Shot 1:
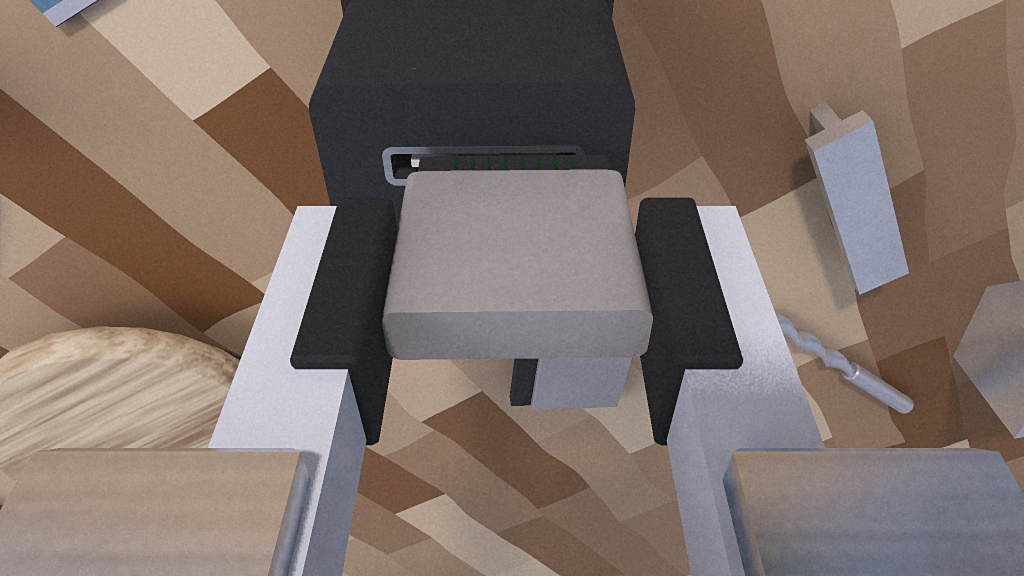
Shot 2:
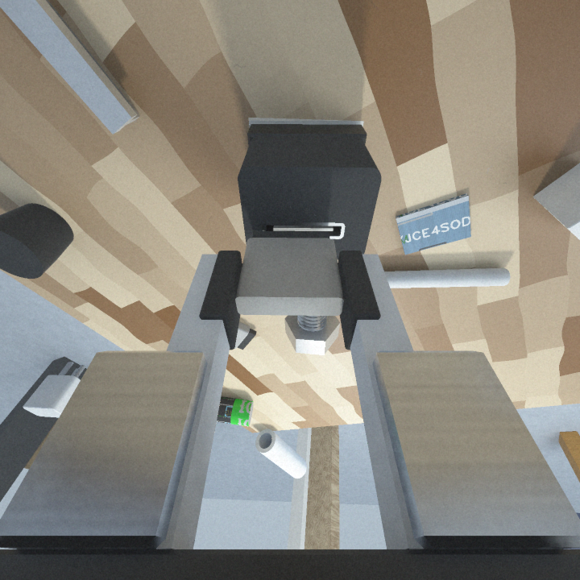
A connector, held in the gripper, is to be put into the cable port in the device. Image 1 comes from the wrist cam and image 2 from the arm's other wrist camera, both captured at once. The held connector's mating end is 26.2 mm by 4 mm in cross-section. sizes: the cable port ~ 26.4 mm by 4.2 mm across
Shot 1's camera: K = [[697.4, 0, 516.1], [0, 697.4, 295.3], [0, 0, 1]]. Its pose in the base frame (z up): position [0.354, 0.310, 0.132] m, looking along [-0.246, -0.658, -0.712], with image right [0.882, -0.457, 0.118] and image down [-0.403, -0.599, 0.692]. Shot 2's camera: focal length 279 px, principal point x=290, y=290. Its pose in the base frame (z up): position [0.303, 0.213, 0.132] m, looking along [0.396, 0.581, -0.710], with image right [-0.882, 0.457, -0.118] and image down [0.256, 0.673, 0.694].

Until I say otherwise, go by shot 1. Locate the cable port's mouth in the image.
x=484, y=165
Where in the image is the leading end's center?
x=514, y=166
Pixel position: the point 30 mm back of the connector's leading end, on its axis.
x=517, y=317
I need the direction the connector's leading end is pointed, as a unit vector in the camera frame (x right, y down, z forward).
[-0.01, -0.68, 0.73]
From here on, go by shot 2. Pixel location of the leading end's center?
x=290, y=235
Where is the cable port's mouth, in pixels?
x=303, y=230
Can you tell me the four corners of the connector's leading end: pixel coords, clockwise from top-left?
x=252, y=230, x=329, y=231, x=328, y=240, x=254, y=240
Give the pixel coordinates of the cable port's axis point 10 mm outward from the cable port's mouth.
x=303, y=247
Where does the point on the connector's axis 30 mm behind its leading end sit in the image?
x=289, y=298
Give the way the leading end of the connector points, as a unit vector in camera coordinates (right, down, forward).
[0.01, -0.71, 0.70]
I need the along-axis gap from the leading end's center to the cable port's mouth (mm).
1.8 mm
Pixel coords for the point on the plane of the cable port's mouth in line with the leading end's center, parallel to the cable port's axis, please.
x=291, y=233
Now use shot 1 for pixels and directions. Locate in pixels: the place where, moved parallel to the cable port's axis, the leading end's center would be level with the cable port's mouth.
x=513, y=159
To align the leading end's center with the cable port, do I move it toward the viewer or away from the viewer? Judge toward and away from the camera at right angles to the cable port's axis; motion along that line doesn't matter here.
Away
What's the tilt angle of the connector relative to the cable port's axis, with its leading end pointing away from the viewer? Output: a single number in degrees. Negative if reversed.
1
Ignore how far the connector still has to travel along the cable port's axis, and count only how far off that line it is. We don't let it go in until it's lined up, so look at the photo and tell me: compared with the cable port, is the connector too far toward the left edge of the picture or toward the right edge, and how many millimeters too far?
Toward the right edge, 4.3 mm
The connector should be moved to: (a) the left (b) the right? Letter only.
a
